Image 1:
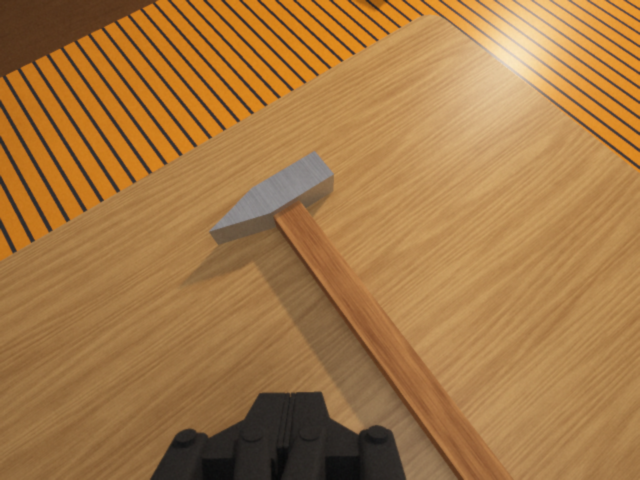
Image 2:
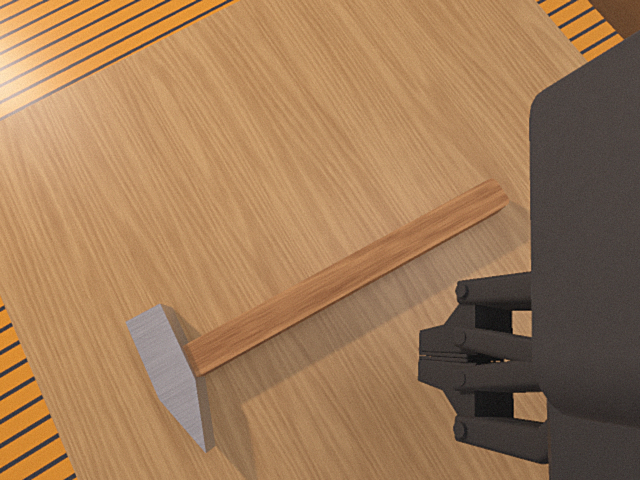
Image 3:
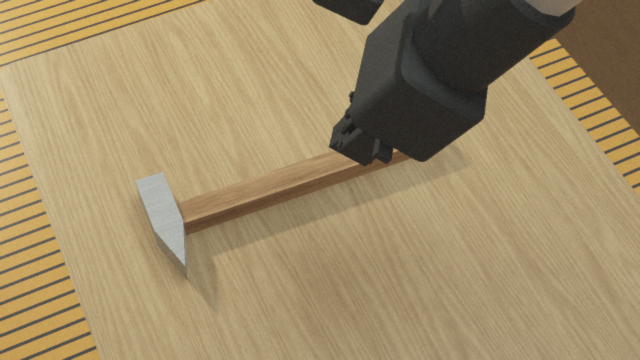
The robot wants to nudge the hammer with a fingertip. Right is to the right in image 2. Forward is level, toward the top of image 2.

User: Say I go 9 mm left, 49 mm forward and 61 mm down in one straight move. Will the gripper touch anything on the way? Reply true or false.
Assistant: false
